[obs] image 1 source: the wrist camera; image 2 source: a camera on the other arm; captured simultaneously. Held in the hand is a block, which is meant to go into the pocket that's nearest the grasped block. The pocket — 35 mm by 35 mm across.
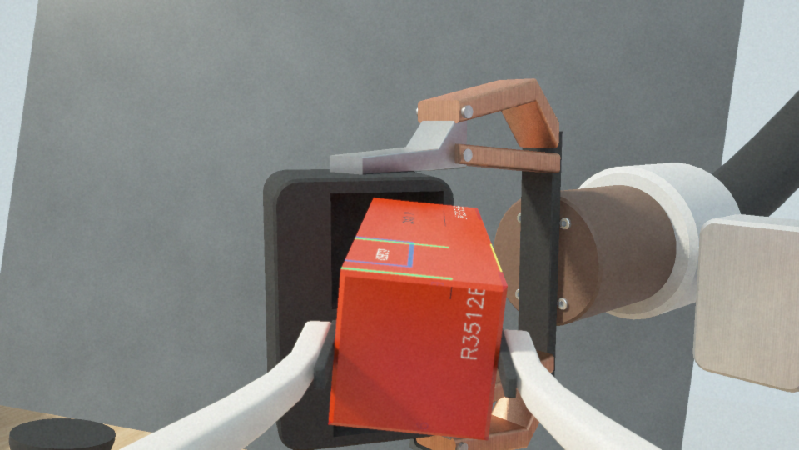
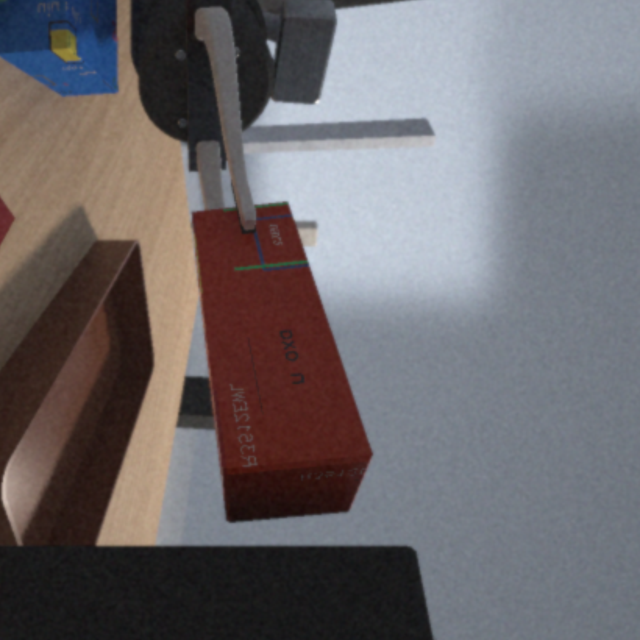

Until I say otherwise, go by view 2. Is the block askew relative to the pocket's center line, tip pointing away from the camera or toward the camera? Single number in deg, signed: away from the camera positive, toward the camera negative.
-15.6

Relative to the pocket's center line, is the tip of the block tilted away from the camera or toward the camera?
Toward

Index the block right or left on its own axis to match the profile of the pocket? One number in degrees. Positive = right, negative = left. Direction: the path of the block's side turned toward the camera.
+4.9

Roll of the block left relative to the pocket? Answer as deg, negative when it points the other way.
+4.9

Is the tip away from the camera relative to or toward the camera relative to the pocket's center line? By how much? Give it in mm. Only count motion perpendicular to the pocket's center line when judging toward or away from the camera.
Toward, 7.1 mm

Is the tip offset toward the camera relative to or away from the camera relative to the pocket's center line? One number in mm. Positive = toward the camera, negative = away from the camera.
+7.1

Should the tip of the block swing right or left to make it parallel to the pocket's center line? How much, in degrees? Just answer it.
Left, 6.3 deg

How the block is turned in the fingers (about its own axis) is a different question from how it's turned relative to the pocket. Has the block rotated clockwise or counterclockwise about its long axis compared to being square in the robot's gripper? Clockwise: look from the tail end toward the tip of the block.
Clockwise
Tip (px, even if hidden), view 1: x=420, y=253
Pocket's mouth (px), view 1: x=388, y=249
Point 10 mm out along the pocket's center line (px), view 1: x=396, y=255
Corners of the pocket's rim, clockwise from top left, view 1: x=330, y=193, x=443, y=190, x=442, y=302, x=331, y=309
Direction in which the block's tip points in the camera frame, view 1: [0.02, -0.19, 0.98]
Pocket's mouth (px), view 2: x=289, y=545
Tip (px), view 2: x=293, y=495
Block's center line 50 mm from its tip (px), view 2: x=255, y=318
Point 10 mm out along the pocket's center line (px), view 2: x=285, y=497
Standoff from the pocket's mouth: 9.8 mm
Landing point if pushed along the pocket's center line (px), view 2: x=298, y=545
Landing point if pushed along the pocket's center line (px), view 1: x=411, y=247

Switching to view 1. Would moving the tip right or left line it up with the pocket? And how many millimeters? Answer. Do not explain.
Left, 7.3 mm

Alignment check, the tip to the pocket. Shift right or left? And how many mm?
Left, 7.3 mm
